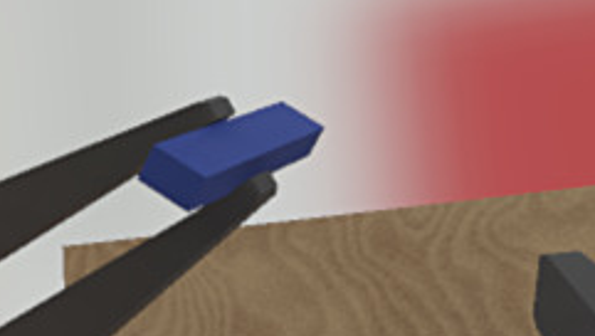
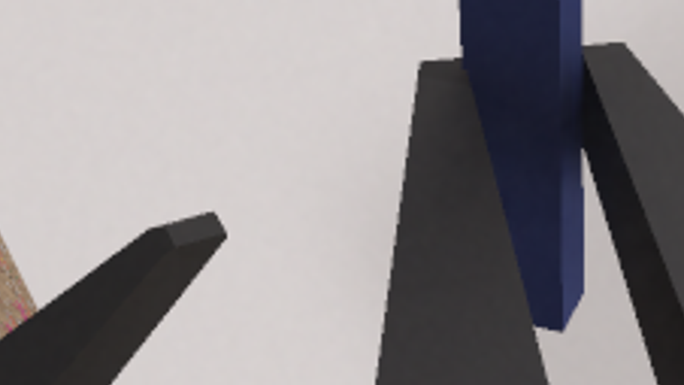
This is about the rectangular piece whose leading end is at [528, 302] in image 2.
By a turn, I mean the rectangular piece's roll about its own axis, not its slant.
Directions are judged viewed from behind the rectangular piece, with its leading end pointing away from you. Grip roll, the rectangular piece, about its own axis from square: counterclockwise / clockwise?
clockwise
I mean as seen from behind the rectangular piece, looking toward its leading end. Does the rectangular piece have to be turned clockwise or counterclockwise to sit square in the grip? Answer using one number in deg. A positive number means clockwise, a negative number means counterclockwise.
-30
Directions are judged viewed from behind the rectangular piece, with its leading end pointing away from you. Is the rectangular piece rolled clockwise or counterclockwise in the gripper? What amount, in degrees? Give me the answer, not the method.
30 deg clockwise
